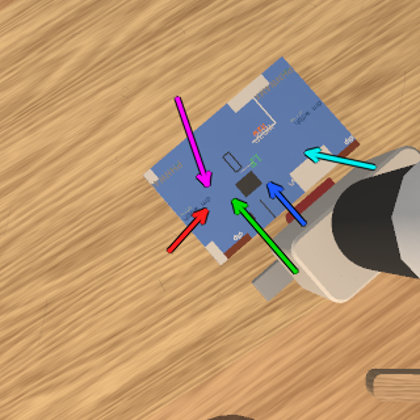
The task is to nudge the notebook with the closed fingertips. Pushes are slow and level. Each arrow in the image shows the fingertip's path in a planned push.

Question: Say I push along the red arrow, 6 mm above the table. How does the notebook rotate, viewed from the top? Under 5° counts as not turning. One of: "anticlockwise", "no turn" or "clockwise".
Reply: no turn
